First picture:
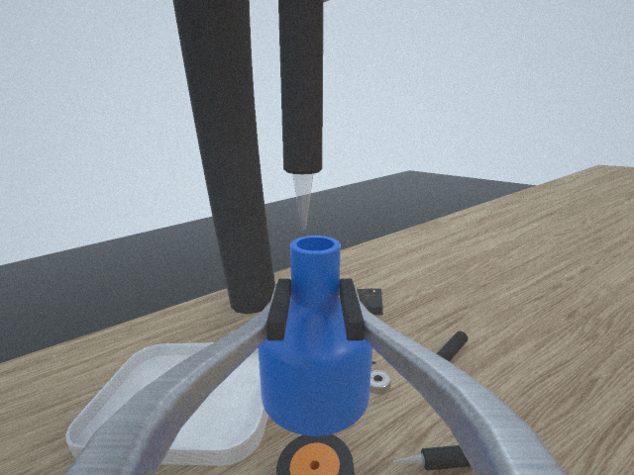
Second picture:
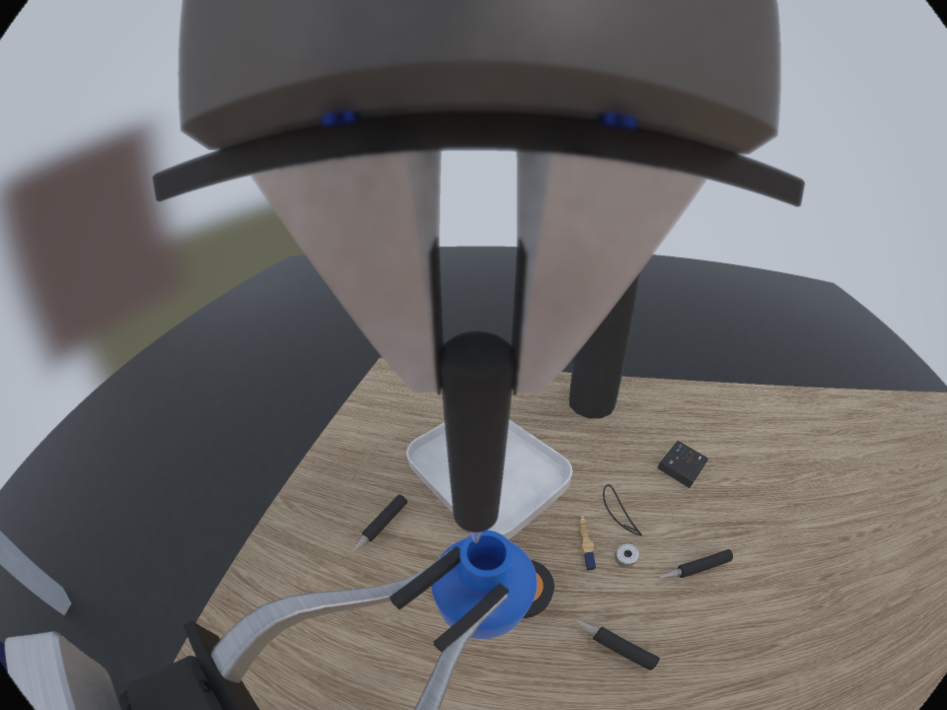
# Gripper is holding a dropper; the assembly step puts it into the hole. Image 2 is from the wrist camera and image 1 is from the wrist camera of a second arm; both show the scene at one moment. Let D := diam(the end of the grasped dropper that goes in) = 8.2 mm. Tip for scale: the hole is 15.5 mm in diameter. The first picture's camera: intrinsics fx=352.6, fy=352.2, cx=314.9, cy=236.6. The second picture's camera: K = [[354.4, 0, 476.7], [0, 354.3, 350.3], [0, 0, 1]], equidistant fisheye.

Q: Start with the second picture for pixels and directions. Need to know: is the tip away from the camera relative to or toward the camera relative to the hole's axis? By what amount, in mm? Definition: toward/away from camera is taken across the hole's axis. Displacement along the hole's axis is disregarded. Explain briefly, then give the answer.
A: The second picture: tip at (475, 541), hole at (486, 552)
The first picture: tip at (303, 229), hole at (315, 243)
Let g be the gap along the axis, d the offset away from the second picture's camera, and s the offset to the right in the second picture
s ≈ -4.4 mm
In the second picture it looks 4.2 mm out along the axis: 0.36 g + 0.93 d + 0.04 s = 4.2
In the first picture it looks 5.6 mm out along the axis: 0.93 g + 0.27 d + 0.24 s = 5.6
Solving: g = 6.5 mm, d = 2.2 mm
Final answer: 2.2 mm away
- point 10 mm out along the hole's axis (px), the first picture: (315, 220)
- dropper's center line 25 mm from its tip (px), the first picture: (302, 166)
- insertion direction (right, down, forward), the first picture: [0.00, 0.94, 0.34]
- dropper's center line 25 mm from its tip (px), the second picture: (475, 511)
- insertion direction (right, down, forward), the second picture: [-0.01, 0.81, 0.59]
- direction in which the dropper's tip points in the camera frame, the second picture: [-0.01, 0.81, 0.59]
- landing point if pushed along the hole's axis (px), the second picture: (475, 547)
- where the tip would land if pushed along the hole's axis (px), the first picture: (303, 244)
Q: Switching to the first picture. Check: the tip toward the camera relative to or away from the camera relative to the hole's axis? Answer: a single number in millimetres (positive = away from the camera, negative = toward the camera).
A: -1.2
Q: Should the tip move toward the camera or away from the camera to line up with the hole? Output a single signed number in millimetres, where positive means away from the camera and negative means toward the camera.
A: 1.2
